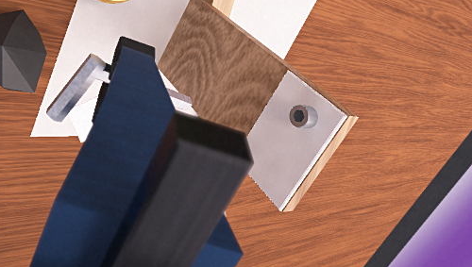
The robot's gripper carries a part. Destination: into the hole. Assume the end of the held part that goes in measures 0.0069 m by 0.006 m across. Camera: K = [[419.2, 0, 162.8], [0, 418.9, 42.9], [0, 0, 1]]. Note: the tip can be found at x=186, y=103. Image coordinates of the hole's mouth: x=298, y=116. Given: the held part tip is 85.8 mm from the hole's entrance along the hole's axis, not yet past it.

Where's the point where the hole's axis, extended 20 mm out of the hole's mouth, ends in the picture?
x=277, y=113
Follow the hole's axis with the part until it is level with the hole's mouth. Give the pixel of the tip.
x=297, y=115
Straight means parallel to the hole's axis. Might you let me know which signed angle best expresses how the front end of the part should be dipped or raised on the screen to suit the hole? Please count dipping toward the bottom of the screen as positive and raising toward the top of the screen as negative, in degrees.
-8°
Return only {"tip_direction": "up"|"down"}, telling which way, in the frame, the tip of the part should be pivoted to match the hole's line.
{"tip_direction": "up"}
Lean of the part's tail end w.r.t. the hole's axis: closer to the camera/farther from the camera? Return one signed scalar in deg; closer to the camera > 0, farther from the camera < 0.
16
